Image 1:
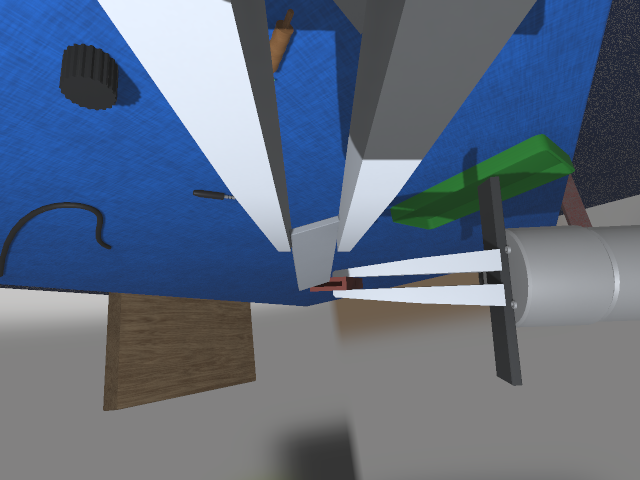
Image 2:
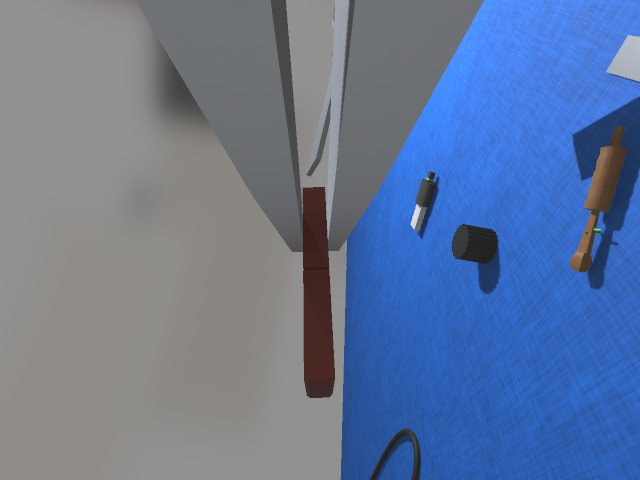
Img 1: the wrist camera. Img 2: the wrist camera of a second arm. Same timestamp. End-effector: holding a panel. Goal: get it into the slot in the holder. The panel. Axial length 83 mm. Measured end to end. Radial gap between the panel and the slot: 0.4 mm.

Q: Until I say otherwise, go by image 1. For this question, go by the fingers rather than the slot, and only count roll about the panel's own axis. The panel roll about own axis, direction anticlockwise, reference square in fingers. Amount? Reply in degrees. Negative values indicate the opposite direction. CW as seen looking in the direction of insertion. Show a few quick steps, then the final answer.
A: Across its tip, its midline runs from [298, 289] to [328, 279]
Square in the fingers, that would run from [298, 284] to [329, 284]
So it's rolled about 18° anticlockwise
Answer: +18

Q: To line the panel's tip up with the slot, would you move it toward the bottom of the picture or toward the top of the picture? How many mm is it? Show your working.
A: Tip at [313, 284], slot at [327, 284]
Gap along the axis ≈ 23.9 mm
Pushed straight in, it lands at [324, 284]
Its miss has a component of 0.1 px toward the bottom of the picture
Scale that way ≈ 1.6 px/mm
Offset = 0.1 / 1.6 = 0.1 mm
Answer: Up, 0.1 mm

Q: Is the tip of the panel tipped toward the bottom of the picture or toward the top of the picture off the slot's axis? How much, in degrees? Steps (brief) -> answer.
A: Tip at [313, 284]
50 mm back along its center line: [314, 255]
If it were straight, that would be at [280, 284]
The difference has a component of 29.0 px toward the top of the picture
At about 2.34 px/mm, that's 29.0 / 2.34 = 12.4 mm
Its rear end leans asin(12.4 / 50) = 14° that way, so its tip points toward the bottom of the picture
Answer: Down, 14 degrees

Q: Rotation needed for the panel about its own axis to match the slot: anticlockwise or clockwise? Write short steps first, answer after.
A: Across its tip, its midline runs from [298, 289] to [328, 279]
Matched to the slot, that would run from [298, 284] to [329, 284]
So it's rolled about 18° anticlockwise
Answer: Clockwise

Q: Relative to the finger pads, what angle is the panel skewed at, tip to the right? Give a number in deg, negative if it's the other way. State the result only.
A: 0

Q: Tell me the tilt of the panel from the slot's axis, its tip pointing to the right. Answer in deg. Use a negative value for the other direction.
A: -16

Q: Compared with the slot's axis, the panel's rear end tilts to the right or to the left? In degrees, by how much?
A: Right, 16 degrees

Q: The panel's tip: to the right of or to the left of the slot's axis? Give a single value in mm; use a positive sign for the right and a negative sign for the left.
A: -2.0
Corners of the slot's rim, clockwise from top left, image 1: [313, 282], [341, 281], [342, 286], [313, 287]
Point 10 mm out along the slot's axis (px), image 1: [323, 284]
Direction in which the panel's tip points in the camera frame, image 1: [-0.02, 0.36, 0.93]
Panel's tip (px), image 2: [313, 168]
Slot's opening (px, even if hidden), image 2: [314, 207]
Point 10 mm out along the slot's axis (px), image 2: [313, 188]
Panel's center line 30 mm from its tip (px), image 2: [326, 112]
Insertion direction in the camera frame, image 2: [0.03, 0.83, -0.55]
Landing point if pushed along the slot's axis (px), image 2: [314, 210]

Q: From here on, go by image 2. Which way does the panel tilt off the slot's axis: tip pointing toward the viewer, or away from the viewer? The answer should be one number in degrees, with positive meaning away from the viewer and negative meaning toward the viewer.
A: +17
